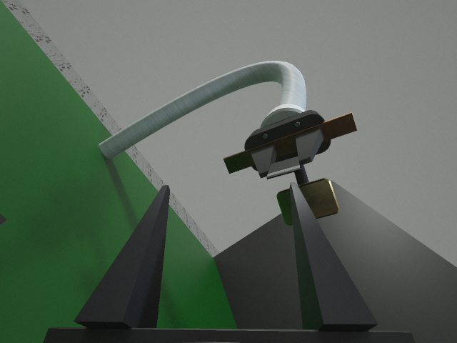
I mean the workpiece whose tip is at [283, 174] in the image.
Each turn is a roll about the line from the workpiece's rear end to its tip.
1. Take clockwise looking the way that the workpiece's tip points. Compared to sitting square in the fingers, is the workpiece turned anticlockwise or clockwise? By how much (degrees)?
2 degrees anticlockwise
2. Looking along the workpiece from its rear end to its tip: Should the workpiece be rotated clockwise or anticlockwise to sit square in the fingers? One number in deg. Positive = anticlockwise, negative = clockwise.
-2
